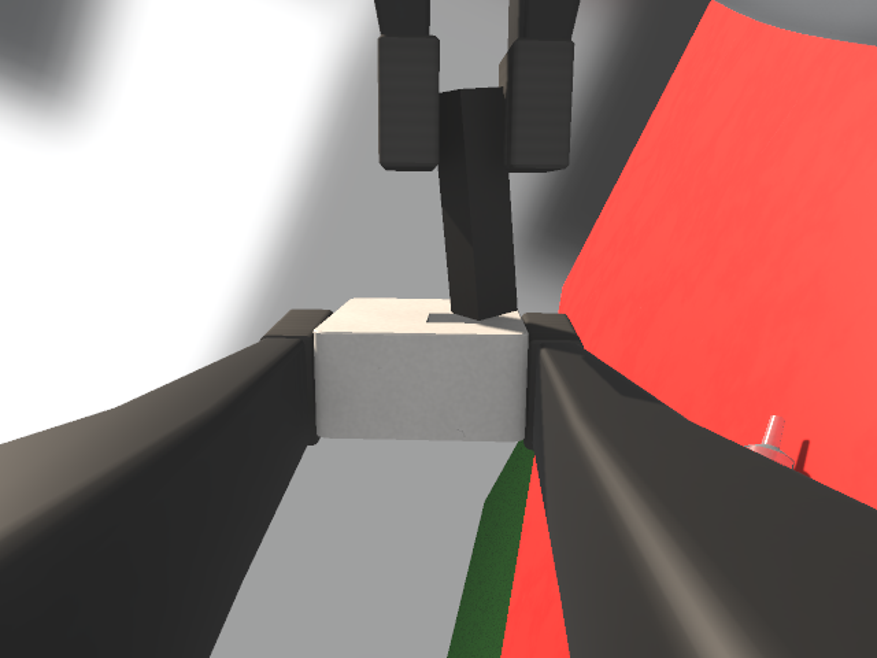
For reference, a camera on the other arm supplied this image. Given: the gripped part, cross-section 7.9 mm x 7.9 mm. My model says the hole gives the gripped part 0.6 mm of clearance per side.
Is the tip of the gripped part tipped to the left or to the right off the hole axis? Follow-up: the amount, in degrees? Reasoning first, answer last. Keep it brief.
Tip at [484, 311]
30 mm back along its center line: [469, 123]
If it were straight, that would be at [488, 124]
The difference has a component of 18.9 px to the left
At about 6.41 px/mm, that's 18.9 / 6.41 = 2.9 mm
Its tail end leans asin(2.9 / 30) = 6° that way, so its tip points to the right
Answer: 6° right

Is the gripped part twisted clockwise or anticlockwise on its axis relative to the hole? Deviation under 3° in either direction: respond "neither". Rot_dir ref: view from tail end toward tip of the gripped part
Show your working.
Across its tip, its midline runs from [464, 316] to [502, 306]
Matched to the hole, that would run from [460, 313] to [507, 309]
So it's rolled about 35° anticlockwise
Answer: anticlockwise

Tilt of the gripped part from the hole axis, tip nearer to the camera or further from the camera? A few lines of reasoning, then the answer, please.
If it were straight, the gripped part would be seen about 81° from end-on
It's seen about 75° from end-on
Its tail end leans 81 - 75 = 6° nearer to the camera, so its tip points further from the camera
Answer: further

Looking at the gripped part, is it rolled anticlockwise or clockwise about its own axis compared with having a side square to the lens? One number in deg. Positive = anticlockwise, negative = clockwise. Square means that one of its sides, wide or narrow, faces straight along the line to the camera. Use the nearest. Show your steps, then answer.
Across its tip, its midline runs from [464, 316] to [502, 306]
Square to the camera, that would run from [460, 313] to [507, 309]
So it's rolled about 35° anticlockwise
Answer: 35

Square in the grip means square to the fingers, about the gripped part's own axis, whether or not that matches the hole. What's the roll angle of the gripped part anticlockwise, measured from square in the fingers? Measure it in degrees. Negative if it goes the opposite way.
30
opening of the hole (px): [454, 318]
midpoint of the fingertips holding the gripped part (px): [469, 169]
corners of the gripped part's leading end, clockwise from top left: [451, 312], [489, 303], [517, 310], [478, 321]
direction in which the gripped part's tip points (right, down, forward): [0.09, 0.95, 0.28]
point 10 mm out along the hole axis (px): [455, 258]
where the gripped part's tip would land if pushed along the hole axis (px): [484, 319]
